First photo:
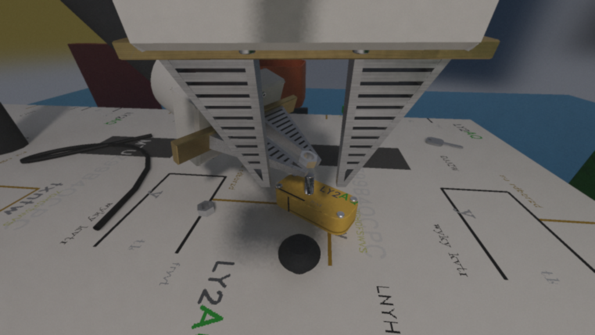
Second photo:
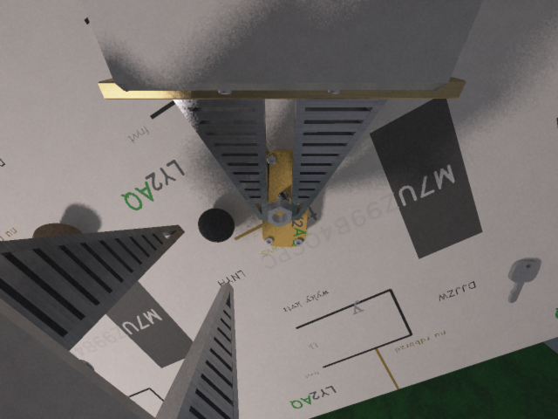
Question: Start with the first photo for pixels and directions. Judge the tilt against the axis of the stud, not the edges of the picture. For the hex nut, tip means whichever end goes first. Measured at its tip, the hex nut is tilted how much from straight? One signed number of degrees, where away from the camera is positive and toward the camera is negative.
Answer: +8°

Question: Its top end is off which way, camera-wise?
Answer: Toward the camera.

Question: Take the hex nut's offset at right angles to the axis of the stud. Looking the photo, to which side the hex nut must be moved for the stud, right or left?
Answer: Right

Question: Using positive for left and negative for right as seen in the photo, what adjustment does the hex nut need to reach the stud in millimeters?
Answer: -3 mm

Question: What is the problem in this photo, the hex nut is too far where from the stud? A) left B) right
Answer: A

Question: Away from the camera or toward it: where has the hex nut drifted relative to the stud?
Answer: Toward it

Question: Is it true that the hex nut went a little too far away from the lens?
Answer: No

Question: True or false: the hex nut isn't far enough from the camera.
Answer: True

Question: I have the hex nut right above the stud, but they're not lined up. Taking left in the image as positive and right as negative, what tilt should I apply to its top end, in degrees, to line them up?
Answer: 16°

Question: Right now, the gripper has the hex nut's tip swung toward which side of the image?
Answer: Left

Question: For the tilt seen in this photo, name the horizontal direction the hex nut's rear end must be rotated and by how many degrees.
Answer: Left, 16°
